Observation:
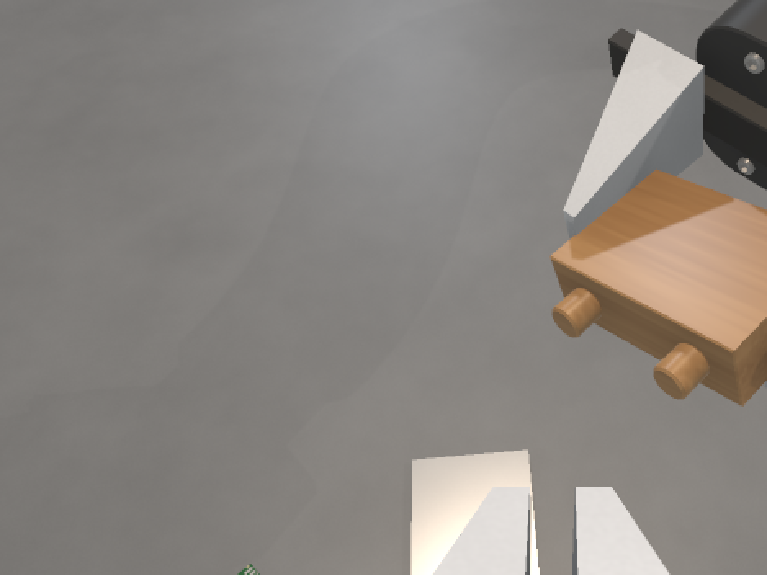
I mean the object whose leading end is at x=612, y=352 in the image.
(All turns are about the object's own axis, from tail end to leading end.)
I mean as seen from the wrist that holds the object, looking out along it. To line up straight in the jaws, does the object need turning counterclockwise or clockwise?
Counterclockwise

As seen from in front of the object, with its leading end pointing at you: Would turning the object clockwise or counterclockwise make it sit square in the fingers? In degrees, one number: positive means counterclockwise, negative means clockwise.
-16

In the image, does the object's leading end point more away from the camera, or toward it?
Toward

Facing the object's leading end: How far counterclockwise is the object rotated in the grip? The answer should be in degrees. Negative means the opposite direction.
16
